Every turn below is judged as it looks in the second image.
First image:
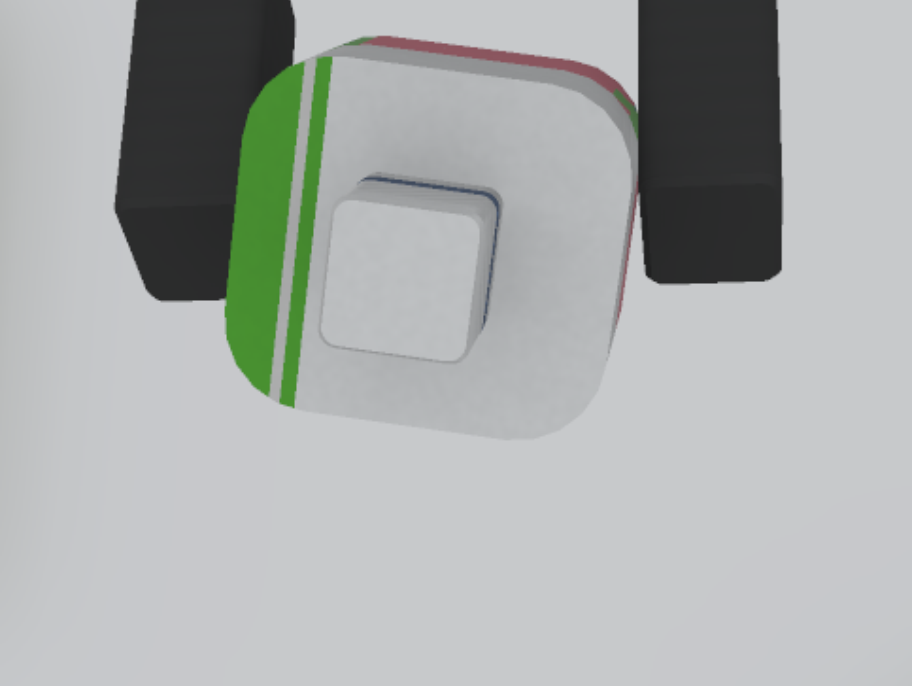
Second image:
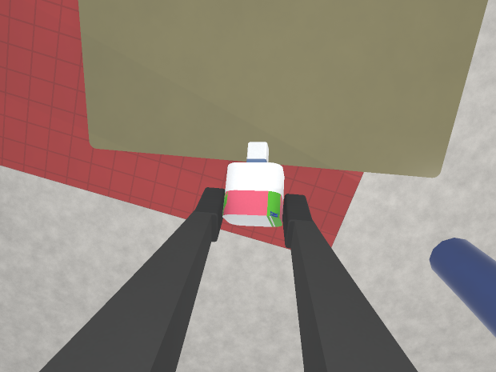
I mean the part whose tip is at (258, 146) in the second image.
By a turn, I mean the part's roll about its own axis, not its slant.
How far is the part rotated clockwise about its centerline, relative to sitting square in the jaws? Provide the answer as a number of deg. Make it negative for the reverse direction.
-10

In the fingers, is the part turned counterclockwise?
Yes
